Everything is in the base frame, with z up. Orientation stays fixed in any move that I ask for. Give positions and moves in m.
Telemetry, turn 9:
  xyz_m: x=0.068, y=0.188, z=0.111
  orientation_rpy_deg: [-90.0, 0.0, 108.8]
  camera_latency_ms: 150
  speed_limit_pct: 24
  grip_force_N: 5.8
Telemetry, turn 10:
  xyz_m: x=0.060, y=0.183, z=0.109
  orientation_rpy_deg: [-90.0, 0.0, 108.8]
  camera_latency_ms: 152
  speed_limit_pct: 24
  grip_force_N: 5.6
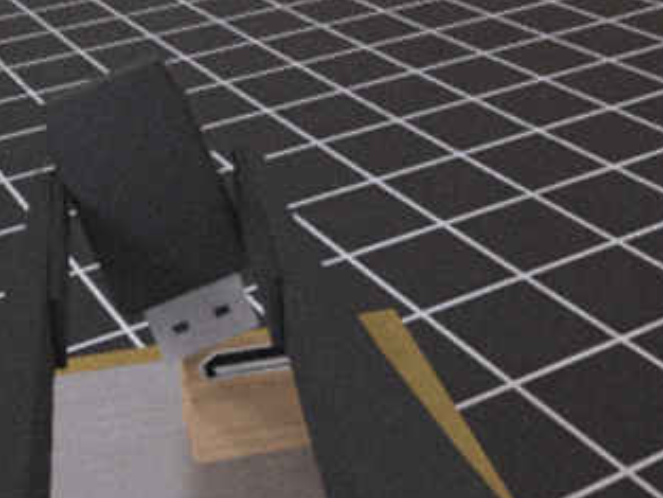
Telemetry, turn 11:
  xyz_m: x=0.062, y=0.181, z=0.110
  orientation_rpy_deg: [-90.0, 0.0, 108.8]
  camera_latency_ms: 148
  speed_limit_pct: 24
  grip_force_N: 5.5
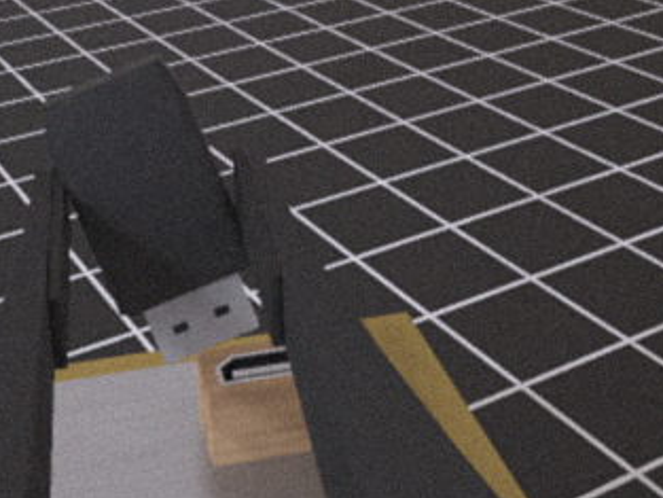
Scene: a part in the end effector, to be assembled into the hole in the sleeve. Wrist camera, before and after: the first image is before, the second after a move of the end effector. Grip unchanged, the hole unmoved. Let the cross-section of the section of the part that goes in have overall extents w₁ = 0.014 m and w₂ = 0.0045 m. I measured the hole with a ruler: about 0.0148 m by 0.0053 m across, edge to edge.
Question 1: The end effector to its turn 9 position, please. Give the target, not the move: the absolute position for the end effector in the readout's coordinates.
x=0.068, y=0.188, z=0.111

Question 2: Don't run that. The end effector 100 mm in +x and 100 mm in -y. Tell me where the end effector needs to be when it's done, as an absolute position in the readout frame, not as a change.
x=0.162, y=0.081, z=0.110
